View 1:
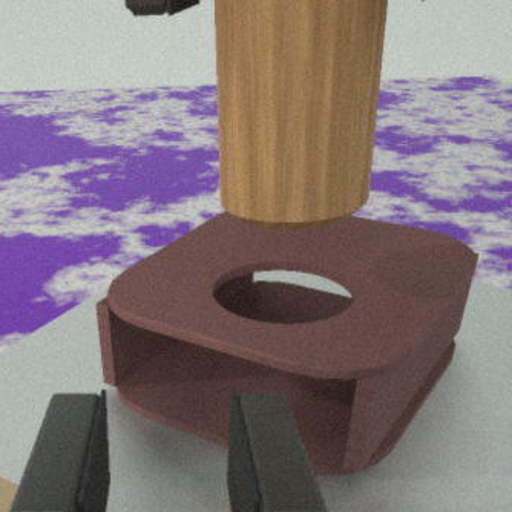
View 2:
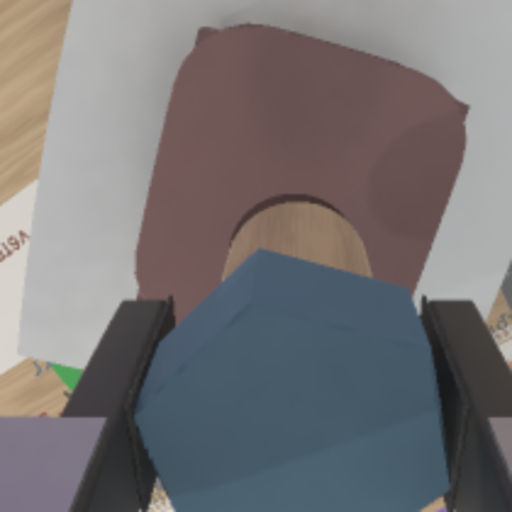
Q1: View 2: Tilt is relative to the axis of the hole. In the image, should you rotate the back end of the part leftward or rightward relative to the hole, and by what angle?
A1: Rightward, 3°
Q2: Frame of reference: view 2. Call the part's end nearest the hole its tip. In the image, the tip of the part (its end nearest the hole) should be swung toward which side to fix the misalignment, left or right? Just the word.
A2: left
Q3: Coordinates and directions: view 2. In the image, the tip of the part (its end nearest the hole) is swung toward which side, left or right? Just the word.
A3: right
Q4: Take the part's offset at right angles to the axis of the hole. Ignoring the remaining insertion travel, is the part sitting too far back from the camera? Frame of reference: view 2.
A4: No.
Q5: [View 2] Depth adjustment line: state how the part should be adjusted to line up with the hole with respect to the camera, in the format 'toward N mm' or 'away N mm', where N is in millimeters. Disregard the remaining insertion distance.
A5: away 3.2 mm
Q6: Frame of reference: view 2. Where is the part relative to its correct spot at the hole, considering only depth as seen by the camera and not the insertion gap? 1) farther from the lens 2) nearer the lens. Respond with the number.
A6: 2
